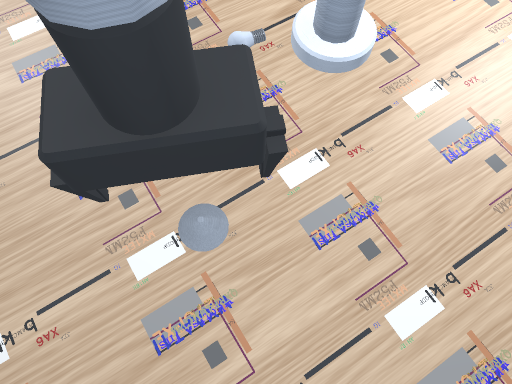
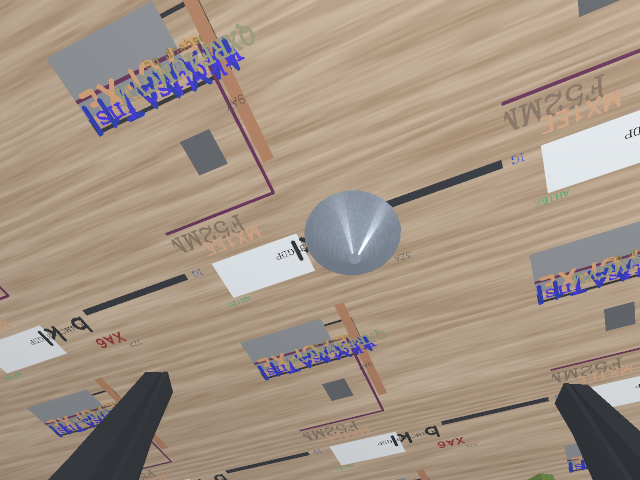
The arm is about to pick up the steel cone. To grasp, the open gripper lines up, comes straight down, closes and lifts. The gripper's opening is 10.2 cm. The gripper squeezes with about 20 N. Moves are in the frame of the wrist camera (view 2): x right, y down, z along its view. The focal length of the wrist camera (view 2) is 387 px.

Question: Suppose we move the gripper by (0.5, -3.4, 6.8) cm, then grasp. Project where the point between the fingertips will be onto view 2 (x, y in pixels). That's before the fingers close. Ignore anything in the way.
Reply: (356, 250)

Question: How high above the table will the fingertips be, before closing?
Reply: 1.2 cm

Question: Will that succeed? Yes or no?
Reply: No
